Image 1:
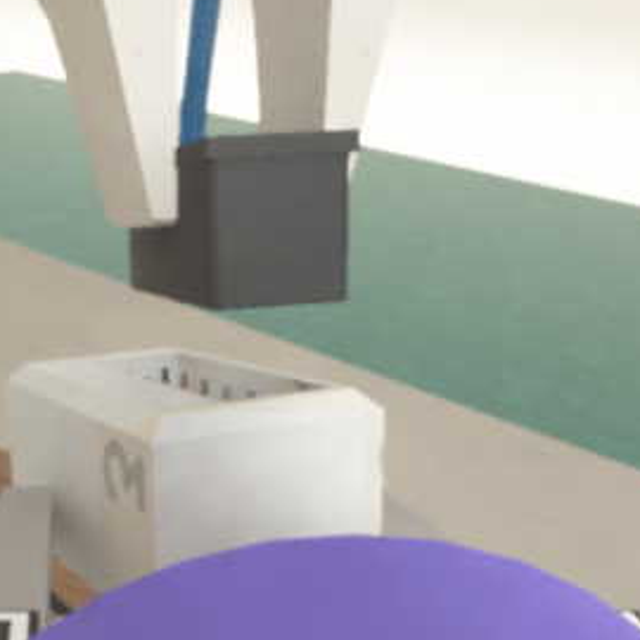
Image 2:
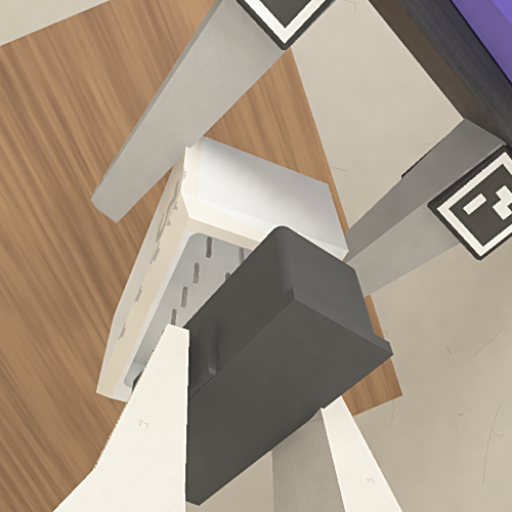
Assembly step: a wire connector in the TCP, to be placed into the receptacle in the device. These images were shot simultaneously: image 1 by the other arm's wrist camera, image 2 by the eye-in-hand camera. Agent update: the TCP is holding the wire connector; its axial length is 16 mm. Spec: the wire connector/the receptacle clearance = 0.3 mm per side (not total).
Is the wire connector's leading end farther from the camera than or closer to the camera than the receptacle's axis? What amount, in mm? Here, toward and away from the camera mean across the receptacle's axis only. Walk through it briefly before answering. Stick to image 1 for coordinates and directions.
Image 1: leading end at [222, 294], receptacle at [195, 372]
Image 2: leading end at [235, 331], receptacle at [193, 328]
Let g be the gap along the axis, d the offset away from image 1's camera, and s the offset to the right in image 1
s ≈ 3.5 mm
In image 1 it looks 9.2 mm out along the axis: 0.99 g + 0.16 d = 9.2
In image 2 it looks 6.5 mm across the axis (right is positive): -0.74 d - 0.68 s = 6.5
Solving: g = 11.2 mm, d = -12.0 mm
Answer: Closer, 12.0 mm

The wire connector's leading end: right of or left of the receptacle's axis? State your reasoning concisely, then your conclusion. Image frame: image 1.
Leading end at [222, 294], receptacle at [195, 372]
Gap along the axis ≈ 11.3 mm
Pushed straight in, it lands at [224, 388]
Its miss has a component of 27.8 px right
Scale that way ≈ 7.92 px/mm
Offset = 27.8 / 7.92 = 3.5 mm
Answer: Right

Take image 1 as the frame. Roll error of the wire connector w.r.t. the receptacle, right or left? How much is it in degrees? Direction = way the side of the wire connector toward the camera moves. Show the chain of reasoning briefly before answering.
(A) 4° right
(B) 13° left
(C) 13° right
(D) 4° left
Across its leading end, its midline runs from [163, 298] to [281, 289]
Matched to the receptacle, that would run from [168, 299] to [275, 289]
So it's rolled about 13° left
Answer: B

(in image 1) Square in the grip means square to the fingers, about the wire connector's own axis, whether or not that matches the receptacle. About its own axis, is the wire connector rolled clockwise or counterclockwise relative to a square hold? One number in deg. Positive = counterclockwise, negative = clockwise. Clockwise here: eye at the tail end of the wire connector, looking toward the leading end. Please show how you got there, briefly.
Across its leading end, its midline runs from [163, 298] to [281, 289]
Square in the fingers, that would run from [167, 299] to [276, 289]
So it's rolled about 12° clockwise
Answer: -12

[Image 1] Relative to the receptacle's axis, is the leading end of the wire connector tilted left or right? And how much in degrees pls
0°

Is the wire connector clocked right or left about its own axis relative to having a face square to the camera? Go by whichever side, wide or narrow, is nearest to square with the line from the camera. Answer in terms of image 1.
Right
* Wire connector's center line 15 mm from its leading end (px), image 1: [220, 161]
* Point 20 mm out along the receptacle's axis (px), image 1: [192, 219]
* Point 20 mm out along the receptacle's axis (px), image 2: [187, 421]
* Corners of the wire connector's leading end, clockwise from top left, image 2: [279, 220], [359, 271], [203, 414], [130, 382]
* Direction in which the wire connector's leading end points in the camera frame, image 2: [-0.02, -0.61, 0.80]
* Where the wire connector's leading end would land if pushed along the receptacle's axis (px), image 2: [234, 284]

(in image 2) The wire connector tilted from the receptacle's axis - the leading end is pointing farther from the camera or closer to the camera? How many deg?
0°
